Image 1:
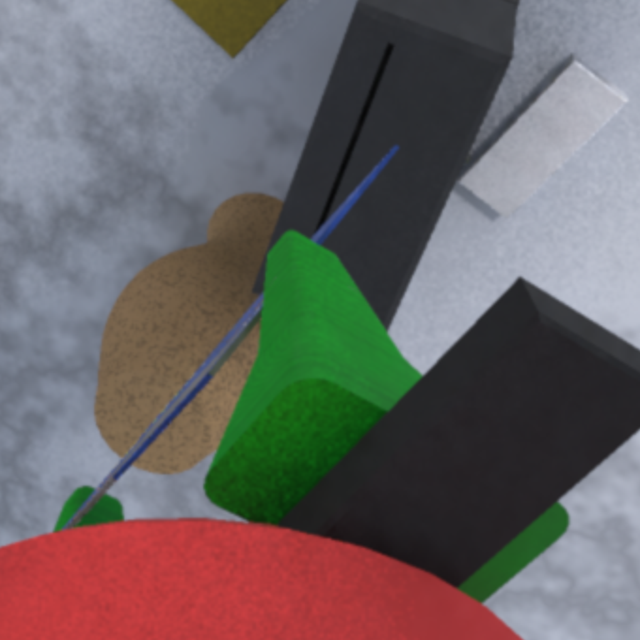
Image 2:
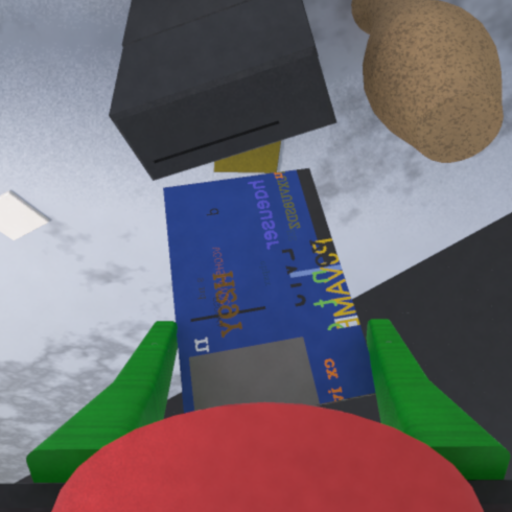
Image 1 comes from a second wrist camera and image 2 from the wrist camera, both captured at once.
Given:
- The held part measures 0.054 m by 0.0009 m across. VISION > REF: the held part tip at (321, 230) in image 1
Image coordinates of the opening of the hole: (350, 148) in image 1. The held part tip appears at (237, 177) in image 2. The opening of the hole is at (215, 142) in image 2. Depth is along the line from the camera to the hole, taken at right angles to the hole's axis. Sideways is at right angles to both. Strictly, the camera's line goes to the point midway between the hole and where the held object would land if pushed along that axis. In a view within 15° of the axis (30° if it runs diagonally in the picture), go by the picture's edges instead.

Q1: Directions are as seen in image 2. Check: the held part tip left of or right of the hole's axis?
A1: right

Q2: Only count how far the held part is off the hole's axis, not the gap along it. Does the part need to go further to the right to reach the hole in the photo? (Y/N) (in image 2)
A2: N

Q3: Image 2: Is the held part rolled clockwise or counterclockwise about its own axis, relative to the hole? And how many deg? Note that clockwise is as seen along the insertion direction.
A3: clockwise, 18 degrees

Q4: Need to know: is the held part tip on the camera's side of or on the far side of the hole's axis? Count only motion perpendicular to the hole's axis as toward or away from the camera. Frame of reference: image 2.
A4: camera's side

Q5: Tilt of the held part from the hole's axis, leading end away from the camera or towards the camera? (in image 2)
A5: towards

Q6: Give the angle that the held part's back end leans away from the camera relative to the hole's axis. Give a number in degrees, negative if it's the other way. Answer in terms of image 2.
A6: 6

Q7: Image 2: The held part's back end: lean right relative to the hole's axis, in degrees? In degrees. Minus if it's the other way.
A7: 6

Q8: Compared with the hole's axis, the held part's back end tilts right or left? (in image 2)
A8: right
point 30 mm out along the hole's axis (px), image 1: (326, 197)
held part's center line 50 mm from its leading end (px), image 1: (223, 348)
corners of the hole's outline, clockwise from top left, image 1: (386, 45), (393, 47), (317, 241), (311, 239)
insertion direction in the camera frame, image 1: [0.30, -0.38, 0.88]
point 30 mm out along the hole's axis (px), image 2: (216, 193)
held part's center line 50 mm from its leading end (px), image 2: (262, 296)
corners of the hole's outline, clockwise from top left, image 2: (154, 160), (276, 121), (277, 124), (156, 163)
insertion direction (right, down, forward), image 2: [-0.10, -0.72, 0.69]
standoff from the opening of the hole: 27.1 mm
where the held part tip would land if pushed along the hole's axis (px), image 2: (234, 133)
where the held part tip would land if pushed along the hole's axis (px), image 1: (343, 183)
